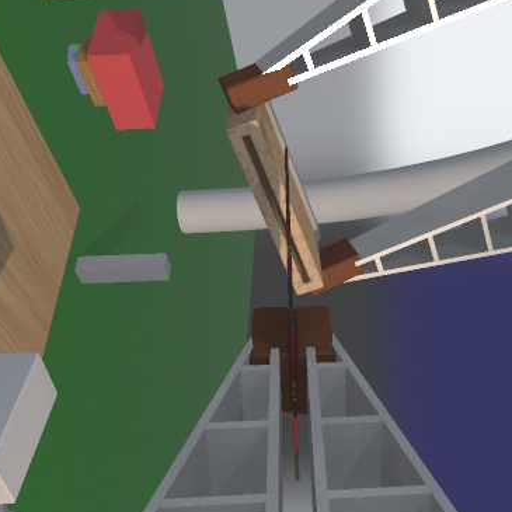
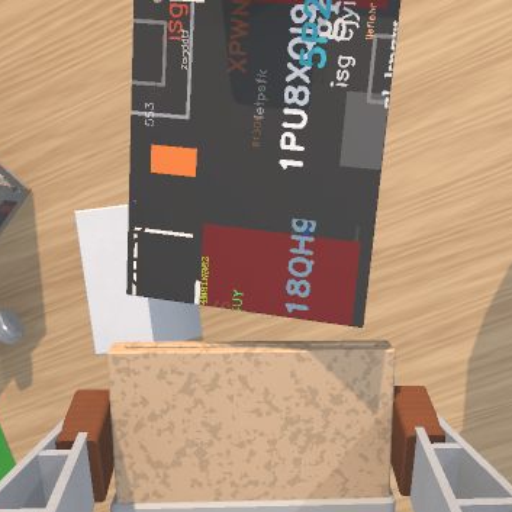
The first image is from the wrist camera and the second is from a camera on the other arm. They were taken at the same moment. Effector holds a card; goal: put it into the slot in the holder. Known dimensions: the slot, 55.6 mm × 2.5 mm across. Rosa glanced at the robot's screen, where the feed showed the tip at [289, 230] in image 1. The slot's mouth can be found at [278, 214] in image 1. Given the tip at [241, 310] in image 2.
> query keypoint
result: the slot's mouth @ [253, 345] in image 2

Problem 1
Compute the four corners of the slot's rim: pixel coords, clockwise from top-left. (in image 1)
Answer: [241, 137], [249, 135], [310, 282], [303, 284]

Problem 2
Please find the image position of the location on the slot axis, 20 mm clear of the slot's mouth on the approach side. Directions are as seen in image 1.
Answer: [279, 244]

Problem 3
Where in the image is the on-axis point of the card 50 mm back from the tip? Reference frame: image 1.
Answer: [291, 306]

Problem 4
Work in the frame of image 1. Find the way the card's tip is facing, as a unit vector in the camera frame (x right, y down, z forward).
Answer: [-0.10, -0.49, 0.87]

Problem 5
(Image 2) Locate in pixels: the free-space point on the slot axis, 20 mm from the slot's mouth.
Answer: [251, 255]

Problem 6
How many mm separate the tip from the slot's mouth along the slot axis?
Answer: 8.4 mm

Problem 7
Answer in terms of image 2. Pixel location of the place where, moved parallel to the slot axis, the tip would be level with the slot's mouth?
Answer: [241, 348]

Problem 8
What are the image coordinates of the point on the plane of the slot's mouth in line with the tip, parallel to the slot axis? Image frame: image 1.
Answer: [288, 218]

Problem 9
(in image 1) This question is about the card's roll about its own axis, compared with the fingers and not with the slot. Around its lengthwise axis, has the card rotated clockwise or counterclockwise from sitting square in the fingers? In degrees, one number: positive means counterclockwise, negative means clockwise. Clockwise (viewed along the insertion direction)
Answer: 0

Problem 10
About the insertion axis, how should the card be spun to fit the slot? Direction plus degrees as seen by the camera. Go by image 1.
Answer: CCW 18°

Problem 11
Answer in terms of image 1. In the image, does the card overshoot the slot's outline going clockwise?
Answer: Yes.

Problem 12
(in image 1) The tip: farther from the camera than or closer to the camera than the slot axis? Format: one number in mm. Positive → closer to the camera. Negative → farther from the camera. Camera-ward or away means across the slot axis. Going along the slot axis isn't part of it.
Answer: -1.6

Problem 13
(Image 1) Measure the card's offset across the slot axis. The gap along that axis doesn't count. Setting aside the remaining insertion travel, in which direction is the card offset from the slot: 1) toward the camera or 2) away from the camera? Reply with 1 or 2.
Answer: 2

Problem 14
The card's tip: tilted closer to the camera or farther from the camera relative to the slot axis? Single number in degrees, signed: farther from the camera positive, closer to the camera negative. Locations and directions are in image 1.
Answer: 5

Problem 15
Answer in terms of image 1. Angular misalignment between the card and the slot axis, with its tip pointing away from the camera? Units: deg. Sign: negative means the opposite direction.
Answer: 5

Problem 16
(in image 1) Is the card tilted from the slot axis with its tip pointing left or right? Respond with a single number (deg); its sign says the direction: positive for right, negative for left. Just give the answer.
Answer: 1

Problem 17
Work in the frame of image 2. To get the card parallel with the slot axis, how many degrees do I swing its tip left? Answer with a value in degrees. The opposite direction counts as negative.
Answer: -5

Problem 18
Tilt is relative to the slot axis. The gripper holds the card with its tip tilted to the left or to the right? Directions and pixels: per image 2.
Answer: The tip is tilted to the left.
